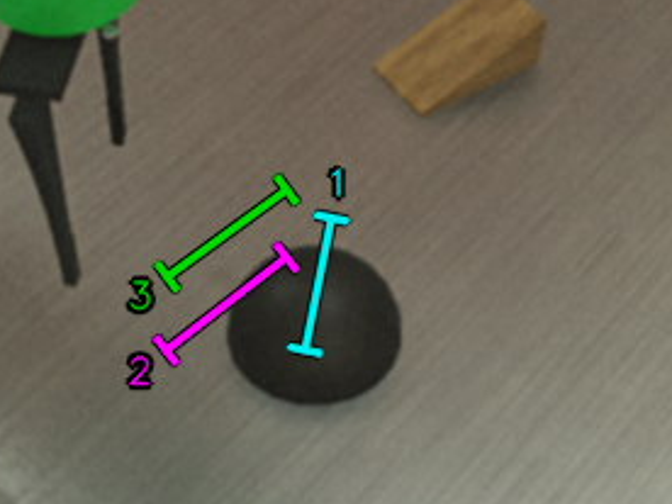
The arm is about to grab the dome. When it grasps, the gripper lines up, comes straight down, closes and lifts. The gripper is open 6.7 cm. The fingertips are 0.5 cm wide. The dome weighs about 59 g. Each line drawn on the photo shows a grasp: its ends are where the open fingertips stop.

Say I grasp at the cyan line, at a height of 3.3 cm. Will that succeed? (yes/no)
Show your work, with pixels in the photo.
Open fingertips: [305, 350] and [331, 218]
Way in: clear.
The fingers overlap it by 0.3 cm from their tips.
They meet a corner or a slope.
That's too steep for friction to hold.
Answer: no
